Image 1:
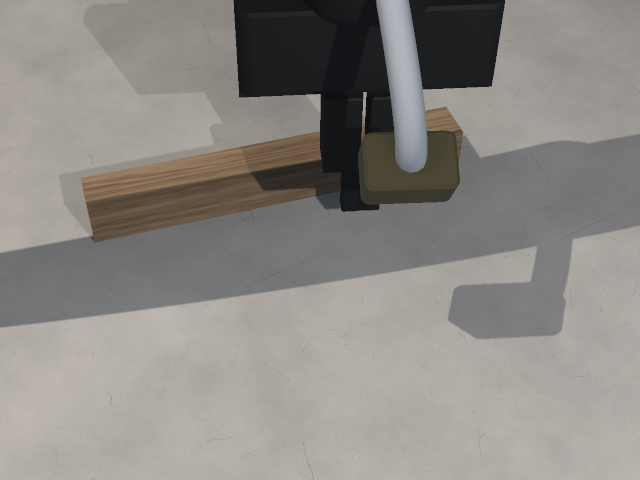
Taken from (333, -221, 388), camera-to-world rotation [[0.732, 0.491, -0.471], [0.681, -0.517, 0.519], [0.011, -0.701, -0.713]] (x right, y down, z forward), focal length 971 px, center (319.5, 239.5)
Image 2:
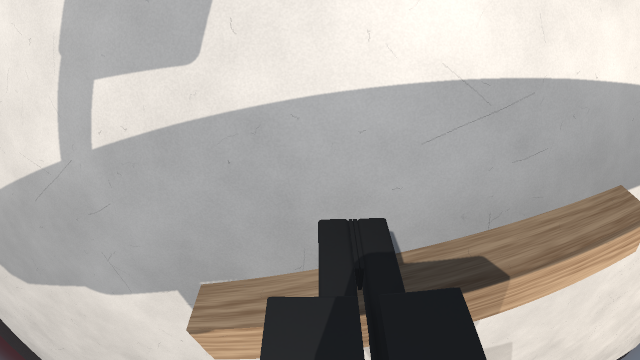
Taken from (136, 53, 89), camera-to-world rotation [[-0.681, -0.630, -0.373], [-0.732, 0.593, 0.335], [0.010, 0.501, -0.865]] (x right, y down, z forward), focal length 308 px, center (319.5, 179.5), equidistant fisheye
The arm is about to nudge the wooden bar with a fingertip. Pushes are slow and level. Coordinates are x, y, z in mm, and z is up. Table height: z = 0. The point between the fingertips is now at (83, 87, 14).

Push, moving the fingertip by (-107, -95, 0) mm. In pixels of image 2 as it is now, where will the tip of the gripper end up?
(616, 232)

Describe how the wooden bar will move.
It slides, and turns clockwise by about 10° (seen from above).
